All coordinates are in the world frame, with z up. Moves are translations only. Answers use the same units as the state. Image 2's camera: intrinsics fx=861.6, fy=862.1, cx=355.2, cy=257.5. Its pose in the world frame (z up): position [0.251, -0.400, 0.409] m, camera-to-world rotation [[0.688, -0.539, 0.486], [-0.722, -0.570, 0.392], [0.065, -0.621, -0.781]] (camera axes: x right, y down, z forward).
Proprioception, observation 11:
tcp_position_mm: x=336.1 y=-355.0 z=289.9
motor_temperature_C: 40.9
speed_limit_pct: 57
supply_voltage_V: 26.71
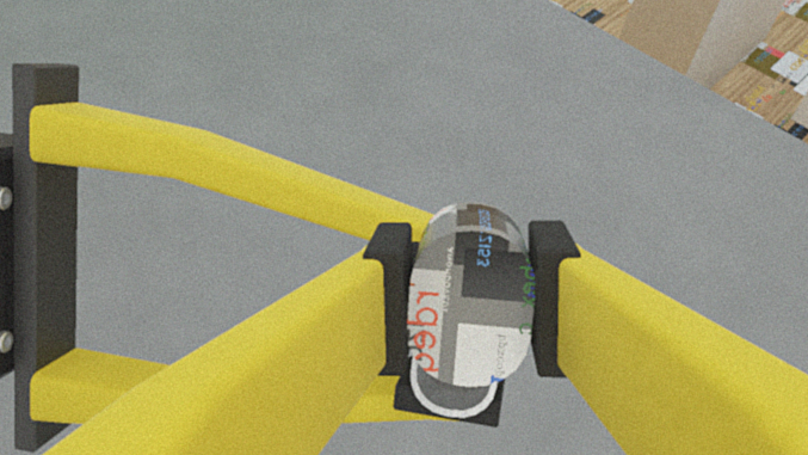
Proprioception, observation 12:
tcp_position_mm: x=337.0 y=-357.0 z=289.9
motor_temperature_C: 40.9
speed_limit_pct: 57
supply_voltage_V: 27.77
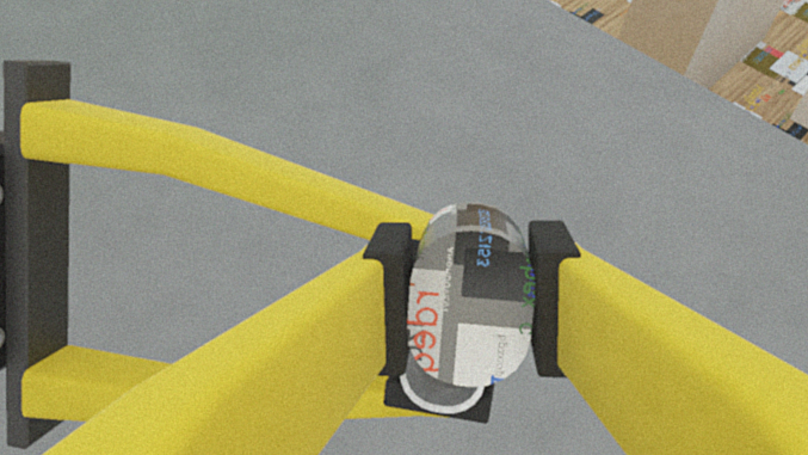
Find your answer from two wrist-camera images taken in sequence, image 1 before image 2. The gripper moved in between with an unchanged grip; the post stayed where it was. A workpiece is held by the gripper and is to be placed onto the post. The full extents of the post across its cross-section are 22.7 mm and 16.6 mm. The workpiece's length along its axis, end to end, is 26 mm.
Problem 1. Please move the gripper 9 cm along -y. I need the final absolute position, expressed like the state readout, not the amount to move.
x=337.0 y=-447.0 z=289.9
